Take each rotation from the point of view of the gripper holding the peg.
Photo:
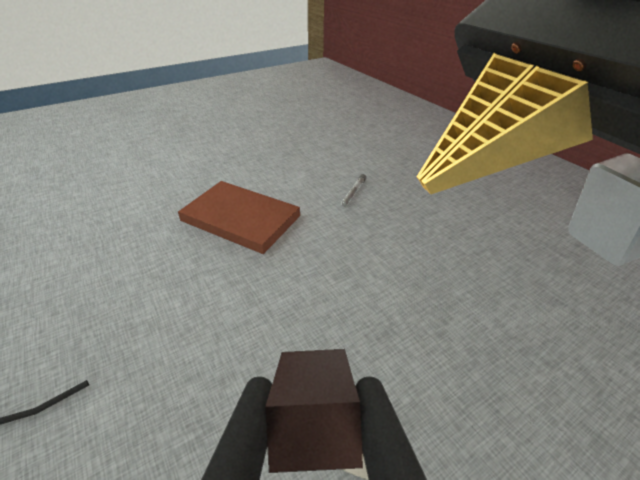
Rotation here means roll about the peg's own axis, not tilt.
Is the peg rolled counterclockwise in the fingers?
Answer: yes

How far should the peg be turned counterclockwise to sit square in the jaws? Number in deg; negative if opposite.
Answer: -3
